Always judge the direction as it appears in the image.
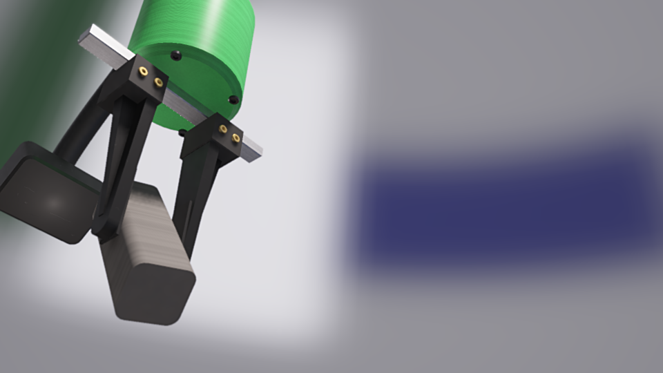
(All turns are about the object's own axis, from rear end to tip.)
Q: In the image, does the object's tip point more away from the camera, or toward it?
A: toward
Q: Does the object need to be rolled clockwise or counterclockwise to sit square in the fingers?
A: clockwise
